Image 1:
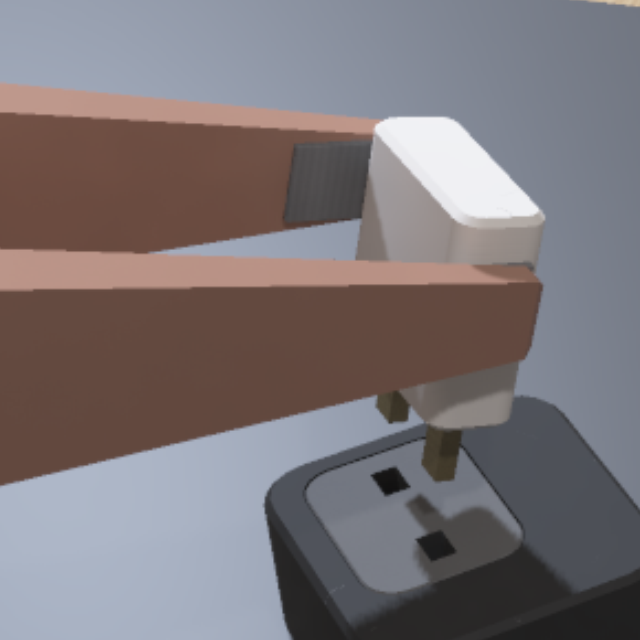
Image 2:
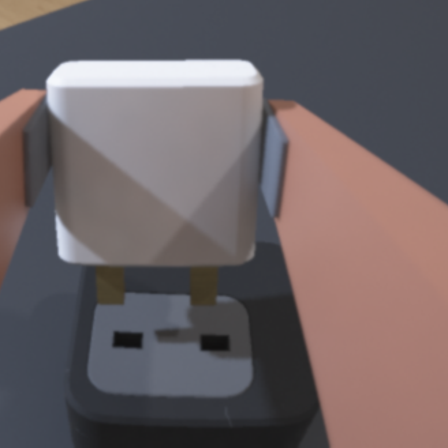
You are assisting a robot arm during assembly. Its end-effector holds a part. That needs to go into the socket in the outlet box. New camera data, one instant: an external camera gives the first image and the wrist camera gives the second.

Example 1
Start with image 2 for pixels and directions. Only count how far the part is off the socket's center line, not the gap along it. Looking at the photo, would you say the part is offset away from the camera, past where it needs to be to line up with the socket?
Yes

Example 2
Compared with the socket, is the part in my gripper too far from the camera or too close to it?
It's too far from the camera.

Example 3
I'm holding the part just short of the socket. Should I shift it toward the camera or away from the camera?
I should shift it toward the camera.

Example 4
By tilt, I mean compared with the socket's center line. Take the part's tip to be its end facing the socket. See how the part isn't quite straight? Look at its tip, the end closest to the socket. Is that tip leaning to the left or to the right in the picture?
Right

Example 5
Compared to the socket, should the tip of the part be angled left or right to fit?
Left.

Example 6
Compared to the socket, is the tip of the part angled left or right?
Right.

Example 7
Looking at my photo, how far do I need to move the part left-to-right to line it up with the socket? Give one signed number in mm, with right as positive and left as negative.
+4.4 mm

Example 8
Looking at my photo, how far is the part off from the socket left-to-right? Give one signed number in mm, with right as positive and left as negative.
-4.4 mm

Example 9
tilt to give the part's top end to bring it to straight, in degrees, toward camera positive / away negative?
+16.4°

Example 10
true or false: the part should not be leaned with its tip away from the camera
false

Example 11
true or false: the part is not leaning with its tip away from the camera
true
